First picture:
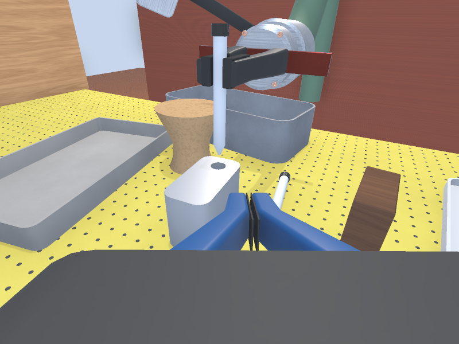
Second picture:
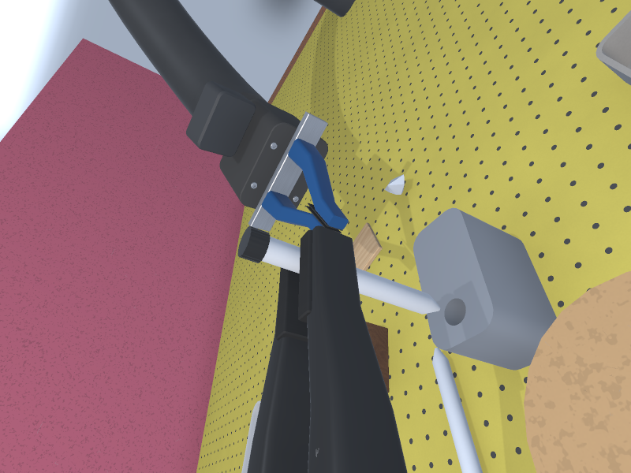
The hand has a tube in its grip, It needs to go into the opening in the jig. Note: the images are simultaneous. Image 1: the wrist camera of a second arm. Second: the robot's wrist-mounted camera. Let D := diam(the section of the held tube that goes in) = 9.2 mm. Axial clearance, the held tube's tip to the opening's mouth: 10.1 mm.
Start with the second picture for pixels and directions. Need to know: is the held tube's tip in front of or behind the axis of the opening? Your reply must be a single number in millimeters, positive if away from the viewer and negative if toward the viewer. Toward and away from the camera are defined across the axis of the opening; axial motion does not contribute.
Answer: -1

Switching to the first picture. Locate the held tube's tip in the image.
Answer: (219, 154)

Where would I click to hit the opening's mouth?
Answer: (218, 165)

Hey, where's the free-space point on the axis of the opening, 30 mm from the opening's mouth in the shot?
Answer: (218, 131)

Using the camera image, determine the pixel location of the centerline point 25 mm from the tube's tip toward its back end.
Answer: (219, 124)

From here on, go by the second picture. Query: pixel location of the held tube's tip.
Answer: (438, 308)

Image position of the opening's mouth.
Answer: (454, 311)

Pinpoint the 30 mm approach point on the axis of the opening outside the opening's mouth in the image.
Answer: (403, 293)

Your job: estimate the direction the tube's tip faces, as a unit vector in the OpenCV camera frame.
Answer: [0.86, 0.33, 0.39]

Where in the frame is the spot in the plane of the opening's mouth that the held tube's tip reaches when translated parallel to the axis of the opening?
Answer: (455, 314)

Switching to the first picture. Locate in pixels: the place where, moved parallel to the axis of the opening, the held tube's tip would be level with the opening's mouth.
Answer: (219, 165)

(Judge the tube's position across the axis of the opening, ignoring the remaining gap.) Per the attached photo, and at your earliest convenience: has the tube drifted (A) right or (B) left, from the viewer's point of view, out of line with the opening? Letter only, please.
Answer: A

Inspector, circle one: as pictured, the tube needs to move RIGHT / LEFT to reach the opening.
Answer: Left
